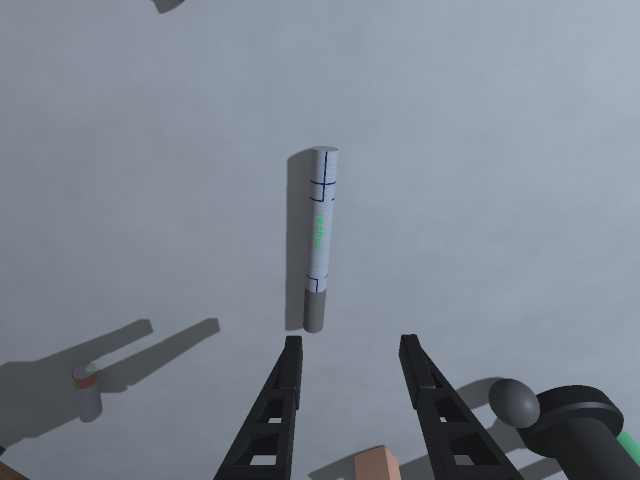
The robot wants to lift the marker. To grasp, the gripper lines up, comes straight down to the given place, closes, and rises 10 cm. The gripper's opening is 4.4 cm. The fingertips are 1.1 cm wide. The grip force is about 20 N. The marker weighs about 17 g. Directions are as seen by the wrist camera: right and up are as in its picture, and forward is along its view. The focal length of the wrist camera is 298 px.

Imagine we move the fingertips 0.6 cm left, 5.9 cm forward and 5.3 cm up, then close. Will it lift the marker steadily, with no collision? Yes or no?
No

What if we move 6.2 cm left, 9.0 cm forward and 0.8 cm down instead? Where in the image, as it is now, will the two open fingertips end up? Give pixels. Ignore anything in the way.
[228, 314] and [285, 313]

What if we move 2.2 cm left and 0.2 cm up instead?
[253, 340] and [350, 339]
